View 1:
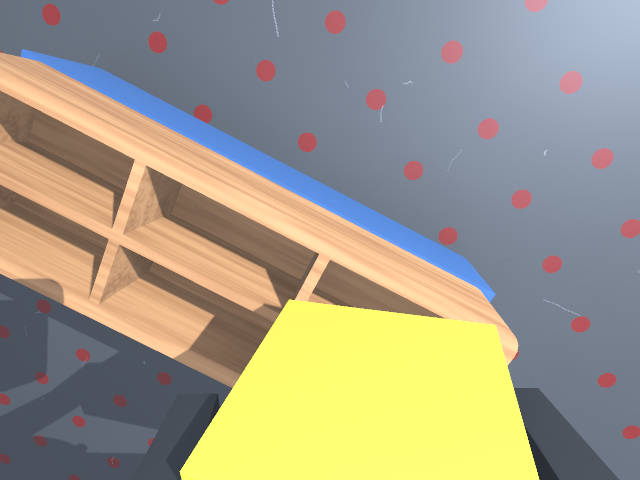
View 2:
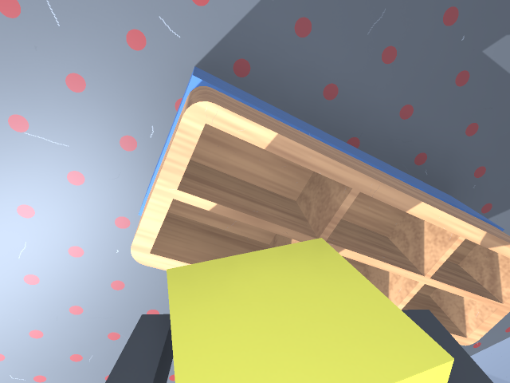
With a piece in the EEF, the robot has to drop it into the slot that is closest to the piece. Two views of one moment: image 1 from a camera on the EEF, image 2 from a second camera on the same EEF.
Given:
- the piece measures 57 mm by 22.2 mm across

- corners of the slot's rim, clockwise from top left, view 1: [330, 259], [496, 344], [453, 401], [295, 321]
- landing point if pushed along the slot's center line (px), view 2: [246, 255]
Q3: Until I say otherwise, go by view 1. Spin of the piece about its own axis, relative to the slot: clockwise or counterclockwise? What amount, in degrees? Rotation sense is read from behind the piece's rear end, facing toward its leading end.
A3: counterclockwise, 27°
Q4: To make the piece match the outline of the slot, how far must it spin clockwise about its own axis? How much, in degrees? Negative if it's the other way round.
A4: 27
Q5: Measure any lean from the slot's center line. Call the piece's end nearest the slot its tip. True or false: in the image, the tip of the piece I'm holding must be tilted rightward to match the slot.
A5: False
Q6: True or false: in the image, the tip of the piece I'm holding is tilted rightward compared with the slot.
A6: True
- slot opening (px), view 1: [394, 333]
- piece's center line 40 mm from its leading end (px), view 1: [362, 472]
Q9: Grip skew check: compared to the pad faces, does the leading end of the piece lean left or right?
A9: right
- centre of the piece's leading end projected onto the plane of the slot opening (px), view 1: [381, 322]
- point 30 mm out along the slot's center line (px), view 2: [245, 310]
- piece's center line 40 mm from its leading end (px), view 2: [300, 374]
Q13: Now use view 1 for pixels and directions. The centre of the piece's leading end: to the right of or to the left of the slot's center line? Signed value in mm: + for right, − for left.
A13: -3.6
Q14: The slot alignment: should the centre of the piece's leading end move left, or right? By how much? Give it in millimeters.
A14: right, 3.6 mm
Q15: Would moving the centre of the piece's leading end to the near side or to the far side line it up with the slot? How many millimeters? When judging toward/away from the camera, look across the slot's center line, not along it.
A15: far side, 4.5 mm
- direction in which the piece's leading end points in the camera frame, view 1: [0.26, -0.38, 0.89]
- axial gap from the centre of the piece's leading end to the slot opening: 12.6 mm
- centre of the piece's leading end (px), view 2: [251, 278]
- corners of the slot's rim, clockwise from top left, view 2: [173, 198], [313, 246], [284, 289], [149, 253]
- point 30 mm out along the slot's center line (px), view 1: [404, 395]
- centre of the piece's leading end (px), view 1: [383, 343]
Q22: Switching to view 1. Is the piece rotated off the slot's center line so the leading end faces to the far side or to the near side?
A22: near side
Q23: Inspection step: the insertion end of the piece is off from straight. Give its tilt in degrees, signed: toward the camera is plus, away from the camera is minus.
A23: 5°
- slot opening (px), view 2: [235, 249]
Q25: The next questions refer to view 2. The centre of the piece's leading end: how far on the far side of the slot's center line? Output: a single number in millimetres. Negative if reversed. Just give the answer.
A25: 4.3
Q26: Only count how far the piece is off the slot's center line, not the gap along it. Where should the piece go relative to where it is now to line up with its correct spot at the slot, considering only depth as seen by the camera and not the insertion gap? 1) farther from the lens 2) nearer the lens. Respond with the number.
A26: 2
